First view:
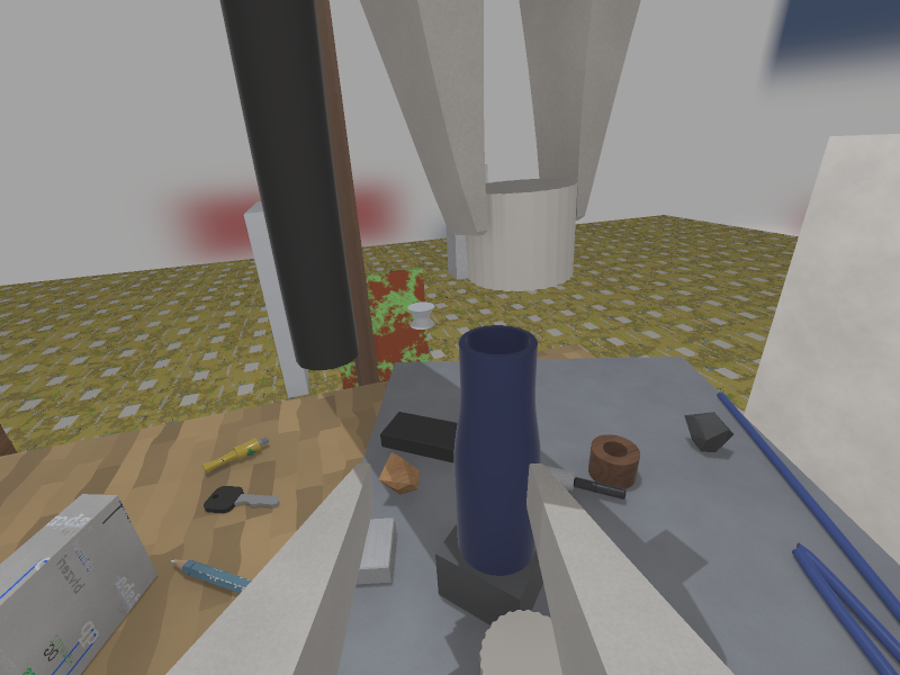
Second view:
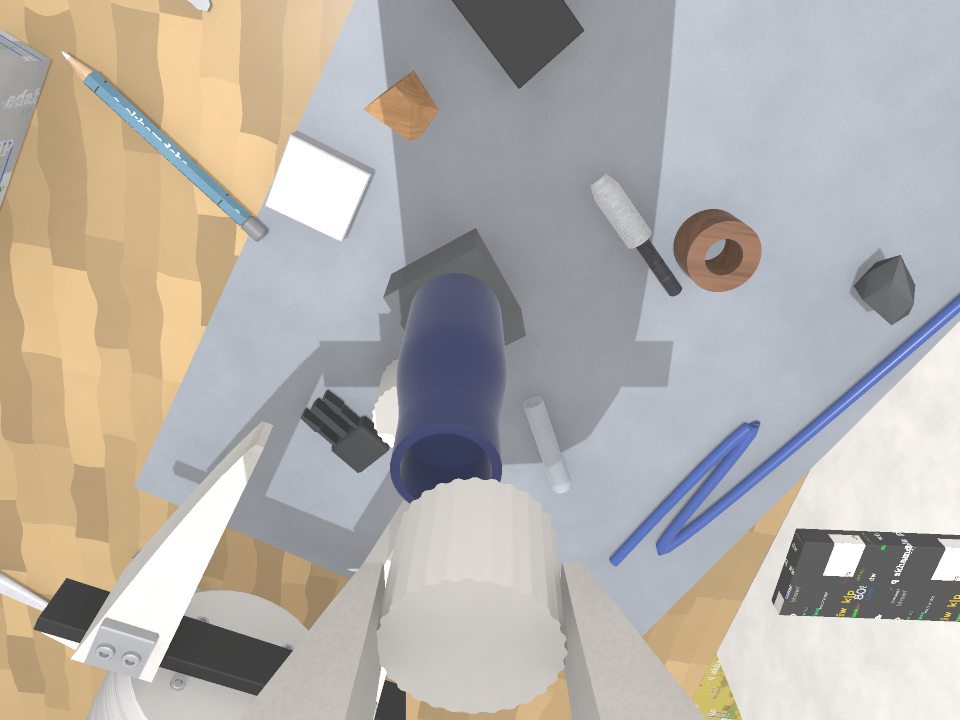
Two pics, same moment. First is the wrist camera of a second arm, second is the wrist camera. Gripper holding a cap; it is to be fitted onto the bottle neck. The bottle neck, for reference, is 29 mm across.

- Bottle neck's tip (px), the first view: (497, 339)
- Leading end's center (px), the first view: (519, 273)
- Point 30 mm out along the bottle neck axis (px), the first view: (498, 259)
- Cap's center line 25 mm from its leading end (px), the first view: (518, 199)
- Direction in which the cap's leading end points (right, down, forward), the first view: [0.08, 0.90, 0.44]
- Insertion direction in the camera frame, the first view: [0.04, 0.91, 0.42]
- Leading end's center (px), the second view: (476, 542)
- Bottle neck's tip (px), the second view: (446, 472)
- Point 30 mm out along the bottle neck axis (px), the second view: (440, 555)
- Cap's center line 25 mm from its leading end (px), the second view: (471, 632)
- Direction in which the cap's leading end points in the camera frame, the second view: [0.05, -0.45, 0.89]
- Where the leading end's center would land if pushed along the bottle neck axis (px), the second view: (476, 477)
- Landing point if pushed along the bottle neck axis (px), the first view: (517, 336)
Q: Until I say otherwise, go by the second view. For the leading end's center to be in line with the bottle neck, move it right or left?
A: Left
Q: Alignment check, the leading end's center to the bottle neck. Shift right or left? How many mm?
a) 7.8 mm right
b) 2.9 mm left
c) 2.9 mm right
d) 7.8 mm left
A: d
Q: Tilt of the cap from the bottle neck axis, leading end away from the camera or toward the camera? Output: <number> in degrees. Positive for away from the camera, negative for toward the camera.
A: 0
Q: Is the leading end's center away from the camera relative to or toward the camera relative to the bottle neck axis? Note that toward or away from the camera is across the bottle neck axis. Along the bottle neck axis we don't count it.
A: Away
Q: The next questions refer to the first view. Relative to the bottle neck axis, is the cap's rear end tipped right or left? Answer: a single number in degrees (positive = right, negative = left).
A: -2
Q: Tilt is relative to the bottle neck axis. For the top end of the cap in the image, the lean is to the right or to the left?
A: left
